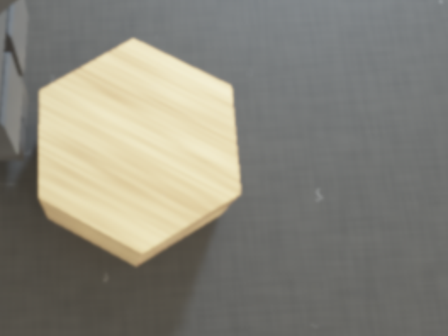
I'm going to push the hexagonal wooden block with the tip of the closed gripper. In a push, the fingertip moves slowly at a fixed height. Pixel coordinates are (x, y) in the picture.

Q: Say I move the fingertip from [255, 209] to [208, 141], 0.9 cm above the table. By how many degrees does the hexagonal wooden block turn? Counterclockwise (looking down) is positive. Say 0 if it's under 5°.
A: 23
